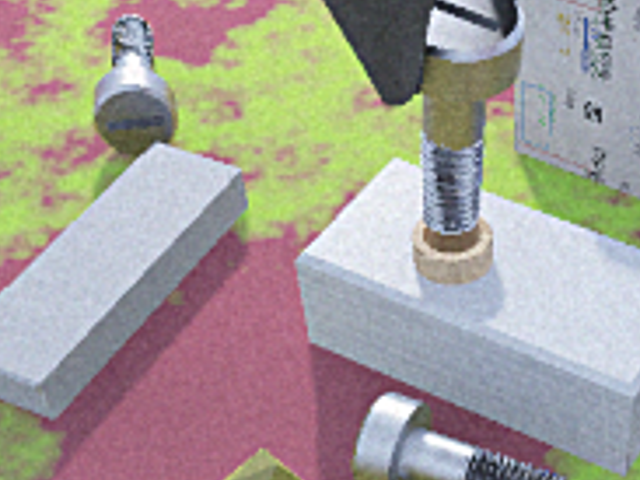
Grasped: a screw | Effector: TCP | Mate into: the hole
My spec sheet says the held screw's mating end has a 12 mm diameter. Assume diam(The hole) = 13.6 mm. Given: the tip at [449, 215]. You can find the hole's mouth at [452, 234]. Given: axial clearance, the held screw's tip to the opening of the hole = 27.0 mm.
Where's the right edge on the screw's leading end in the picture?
[478, 215]
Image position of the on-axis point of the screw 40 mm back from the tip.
[457, 36]
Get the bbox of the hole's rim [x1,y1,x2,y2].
[422, 214, 481, 253]
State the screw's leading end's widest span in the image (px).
58 px
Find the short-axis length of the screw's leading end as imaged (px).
40 px
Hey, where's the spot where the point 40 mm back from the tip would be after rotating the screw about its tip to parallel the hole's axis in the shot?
[440, 27]
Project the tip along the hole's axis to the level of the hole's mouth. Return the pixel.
[454, 316]
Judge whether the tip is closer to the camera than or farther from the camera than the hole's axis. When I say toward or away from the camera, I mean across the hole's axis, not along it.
Closer
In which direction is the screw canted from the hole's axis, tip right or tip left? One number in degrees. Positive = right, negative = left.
-4
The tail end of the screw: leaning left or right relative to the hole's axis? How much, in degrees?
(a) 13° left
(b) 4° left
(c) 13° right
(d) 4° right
d
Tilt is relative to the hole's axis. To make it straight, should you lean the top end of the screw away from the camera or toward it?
away
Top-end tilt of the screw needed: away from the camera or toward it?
The top end needs tilting 3° away from the camera.
